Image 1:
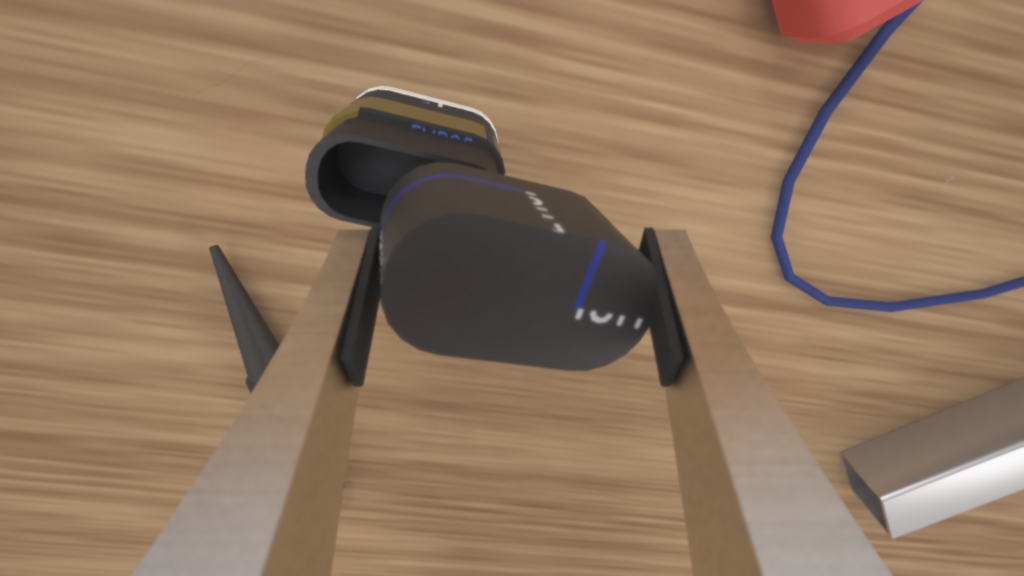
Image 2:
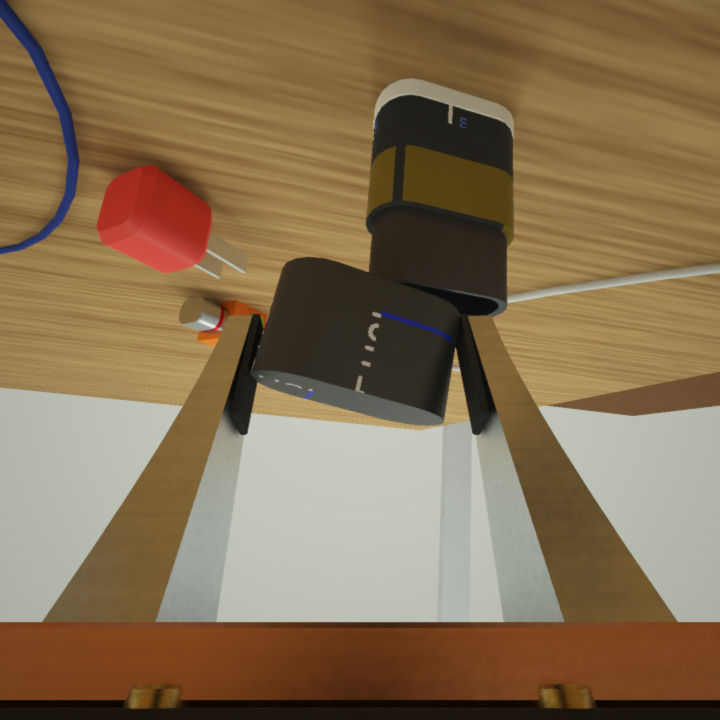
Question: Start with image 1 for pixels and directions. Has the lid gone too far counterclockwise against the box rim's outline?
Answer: No
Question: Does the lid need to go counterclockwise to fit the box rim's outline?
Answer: Yes
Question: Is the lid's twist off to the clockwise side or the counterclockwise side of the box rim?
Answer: clockwise
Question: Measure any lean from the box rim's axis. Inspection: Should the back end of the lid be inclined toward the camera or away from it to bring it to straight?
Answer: The back end should be inclined 2° toward the camera.
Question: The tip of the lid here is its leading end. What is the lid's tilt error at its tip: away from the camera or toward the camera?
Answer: The tip is off by 2° toward the camera.
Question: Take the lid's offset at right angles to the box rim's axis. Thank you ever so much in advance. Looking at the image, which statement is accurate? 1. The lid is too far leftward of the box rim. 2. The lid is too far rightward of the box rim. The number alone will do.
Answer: 2
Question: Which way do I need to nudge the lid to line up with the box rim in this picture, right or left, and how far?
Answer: Left, 14 mm
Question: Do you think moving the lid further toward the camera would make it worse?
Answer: No
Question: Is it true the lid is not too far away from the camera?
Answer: No
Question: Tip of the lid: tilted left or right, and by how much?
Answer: Left by 8°
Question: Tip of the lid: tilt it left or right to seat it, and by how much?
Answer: Right by 8°
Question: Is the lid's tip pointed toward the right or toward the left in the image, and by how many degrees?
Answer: Toward the left, 8°
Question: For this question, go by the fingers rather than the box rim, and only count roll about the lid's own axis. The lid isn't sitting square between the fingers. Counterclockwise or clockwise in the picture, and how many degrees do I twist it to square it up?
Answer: Counterclockwise, 17°
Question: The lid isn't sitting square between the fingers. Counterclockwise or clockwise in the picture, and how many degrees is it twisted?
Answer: Clockwise, 17°
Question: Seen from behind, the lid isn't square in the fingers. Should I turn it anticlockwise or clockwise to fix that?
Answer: anticlockwise
